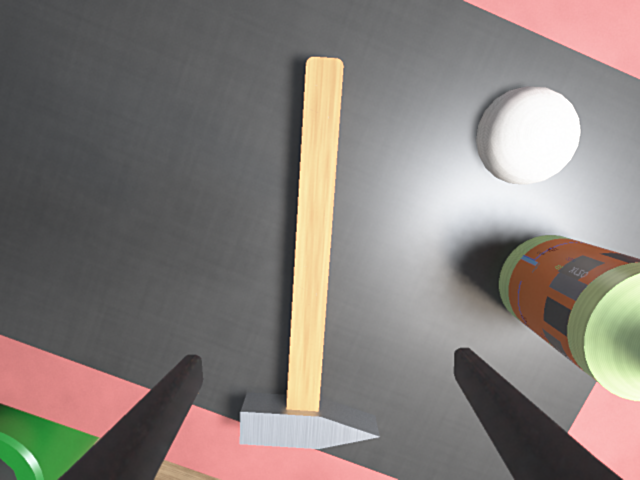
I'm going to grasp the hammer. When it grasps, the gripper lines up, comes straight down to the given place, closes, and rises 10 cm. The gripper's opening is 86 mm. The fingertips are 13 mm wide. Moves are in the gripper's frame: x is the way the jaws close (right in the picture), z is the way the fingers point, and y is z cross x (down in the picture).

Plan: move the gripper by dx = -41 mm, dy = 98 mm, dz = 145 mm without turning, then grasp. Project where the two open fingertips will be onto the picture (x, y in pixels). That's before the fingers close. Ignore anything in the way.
(213, 399) and (330, 396)

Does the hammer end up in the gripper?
Yes.

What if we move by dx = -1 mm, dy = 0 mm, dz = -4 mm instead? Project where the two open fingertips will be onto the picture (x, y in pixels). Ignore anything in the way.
(196, 375) and (455, 369)

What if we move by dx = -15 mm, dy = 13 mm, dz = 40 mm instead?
(197, 354) and (391, 349)

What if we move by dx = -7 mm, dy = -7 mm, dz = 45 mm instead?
(214, 306) and (406, 301)

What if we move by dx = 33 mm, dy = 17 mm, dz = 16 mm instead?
(301, 387) and (524, 382)
